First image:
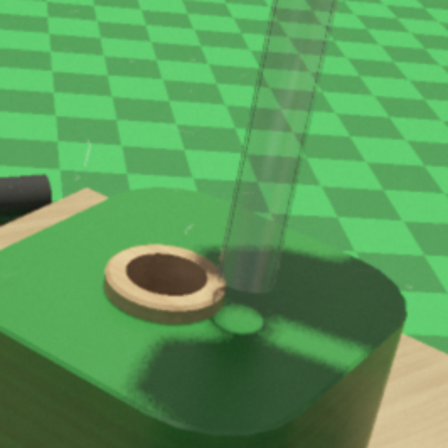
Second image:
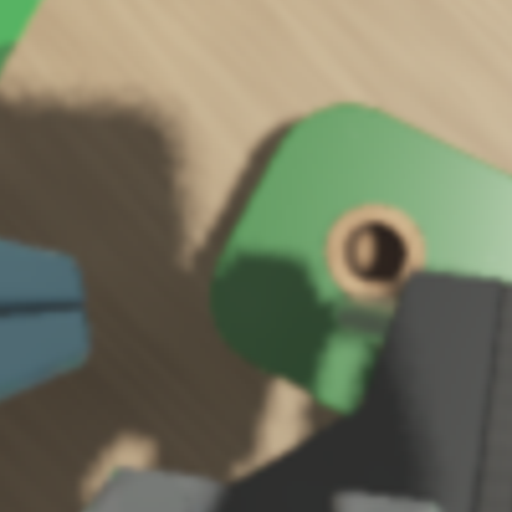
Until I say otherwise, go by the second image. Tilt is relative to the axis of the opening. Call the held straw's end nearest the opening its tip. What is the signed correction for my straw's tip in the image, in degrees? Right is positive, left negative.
13°
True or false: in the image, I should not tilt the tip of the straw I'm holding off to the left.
True
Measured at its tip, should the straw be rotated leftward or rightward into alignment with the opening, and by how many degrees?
Rightward, 13°
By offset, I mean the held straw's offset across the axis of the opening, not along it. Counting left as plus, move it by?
-2 mm
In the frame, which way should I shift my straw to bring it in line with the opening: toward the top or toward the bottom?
top
